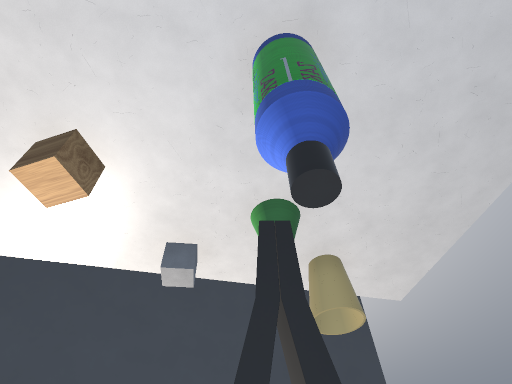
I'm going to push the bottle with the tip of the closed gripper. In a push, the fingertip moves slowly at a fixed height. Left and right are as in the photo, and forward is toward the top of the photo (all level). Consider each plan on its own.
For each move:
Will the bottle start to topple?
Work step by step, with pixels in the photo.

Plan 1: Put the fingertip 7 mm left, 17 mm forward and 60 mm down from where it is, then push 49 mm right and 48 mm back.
Center of mass: (293, 101)
Path: (252, 126) to (335, 197)
The push is 180 mm up, and the edge of the base is 32 mm past the center of mass.
Tipping takes table friction over about 0.2, and most tables have more.
Answer: Yes

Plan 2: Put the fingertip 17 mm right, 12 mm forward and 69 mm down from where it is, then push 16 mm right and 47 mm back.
Center of mass: (293, 101)
Path: (298, 124) to (317, 191)
The push is 170 mm up, and the edge of the base is 32 mm past the center of mass.
Tipping takes table friction over about 0.2, and most tables have more.
Answer: Yes
